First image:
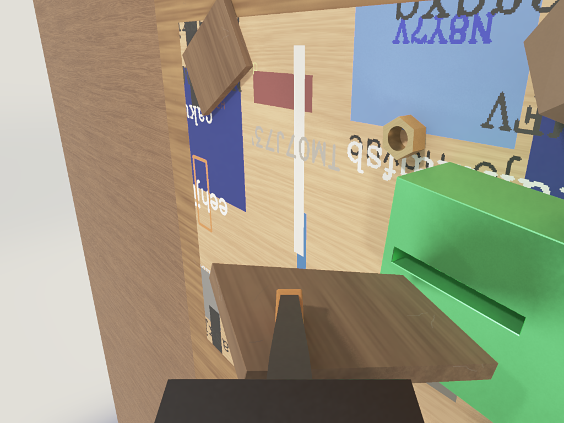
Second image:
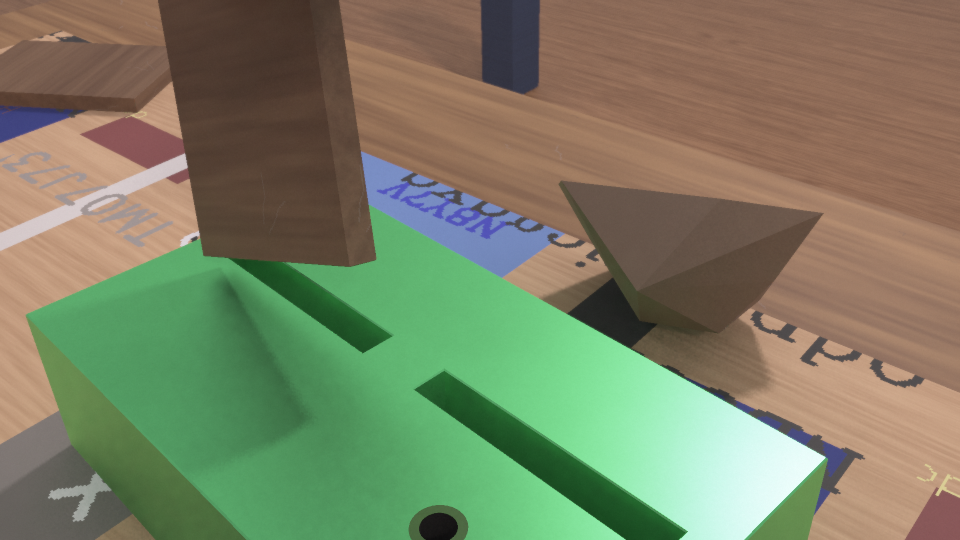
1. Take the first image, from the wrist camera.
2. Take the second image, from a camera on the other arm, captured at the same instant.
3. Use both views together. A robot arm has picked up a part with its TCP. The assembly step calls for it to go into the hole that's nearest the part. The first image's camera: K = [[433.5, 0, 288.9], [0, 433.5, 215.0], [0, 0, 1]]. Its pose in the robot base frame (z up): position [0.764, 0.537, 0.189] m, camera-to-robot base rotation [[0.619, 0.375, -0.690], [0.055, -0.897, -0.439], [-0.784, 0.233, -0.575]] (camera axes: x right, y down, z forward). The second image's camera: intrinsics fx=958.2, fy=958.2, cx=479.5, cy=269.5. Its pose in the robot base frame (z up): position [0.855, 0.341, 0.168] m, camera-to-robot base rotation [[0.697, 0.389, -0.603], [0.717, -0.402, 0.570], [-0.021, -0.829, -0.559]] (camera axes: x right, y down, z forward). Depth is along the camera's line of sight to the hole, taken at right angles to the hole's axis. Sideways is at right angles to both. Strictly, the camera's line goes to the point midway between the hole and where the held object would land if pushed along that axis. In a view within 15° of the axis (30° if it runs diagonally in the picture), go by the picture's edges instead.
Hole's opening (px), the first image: (450, 286)
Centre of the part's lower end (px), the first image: (441, 319)
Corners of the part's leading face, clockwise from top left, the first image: (403, 274), (498, 363), (491, 379), (398, 287)
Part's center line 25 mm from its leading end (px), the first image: (387, 318)
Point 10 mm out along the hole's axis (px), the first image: (435, 294)
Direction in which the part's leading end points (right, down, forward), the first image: [0.92, 0.10, 0.37]
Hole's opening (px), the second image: (296, 287)
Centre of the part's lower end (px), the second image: (282, 258)
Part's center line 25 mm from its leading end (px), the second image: (263, 143)
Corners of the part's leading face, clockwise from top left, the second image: (203, 256), (228, 250), (376, 260), (349, 267)
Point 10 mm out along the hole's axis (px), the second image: (290, 251)
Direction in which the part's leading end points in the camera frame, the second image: [0.12, 0.98, 0.18]
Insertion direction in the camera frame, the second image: [0.02, 0.83, 0.56]
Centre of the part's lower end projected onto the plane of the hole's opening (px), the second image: (290, 310)
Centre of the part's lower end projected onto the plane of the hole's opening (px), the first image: (461, 306)

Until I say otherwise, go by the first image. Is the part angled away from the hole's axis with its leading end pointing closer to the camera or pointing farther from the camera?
Closer

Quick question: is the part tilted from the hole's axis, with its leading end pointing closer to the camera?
Yes

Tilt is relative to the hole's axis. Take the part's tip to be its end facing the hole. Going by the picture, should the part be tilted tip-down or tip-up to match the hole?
tip-up

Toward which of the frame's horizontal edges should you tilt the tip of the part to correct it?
Toward the top edge

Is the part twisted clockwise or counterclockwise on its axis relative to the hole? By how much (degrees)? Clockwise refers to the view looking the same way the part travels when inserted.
1° counterclockwise
